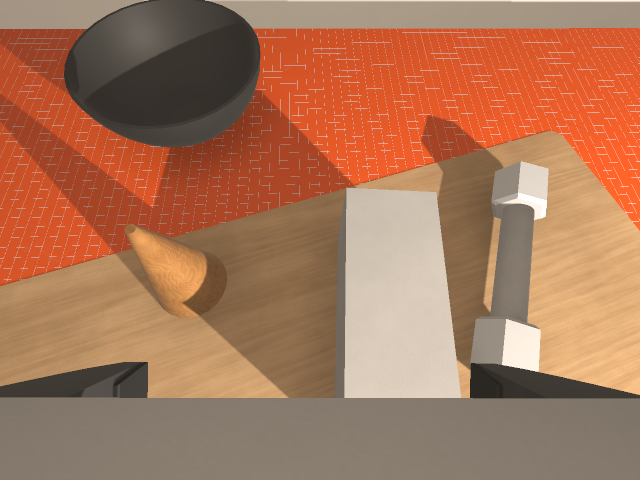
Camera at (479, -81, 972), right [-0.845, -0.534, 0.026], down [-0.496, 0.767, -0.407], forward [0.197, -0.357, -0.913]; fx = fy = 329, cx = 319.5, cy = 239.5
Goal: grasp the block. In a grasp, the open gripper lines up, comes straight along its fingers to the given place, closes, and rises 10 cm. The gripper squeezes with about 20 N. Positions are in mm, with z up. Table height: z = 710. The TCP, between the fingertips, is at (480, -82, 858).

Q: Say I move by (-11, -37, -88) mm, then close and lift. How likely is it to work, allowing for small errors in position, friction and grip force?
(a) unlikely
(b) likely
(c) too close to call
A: c
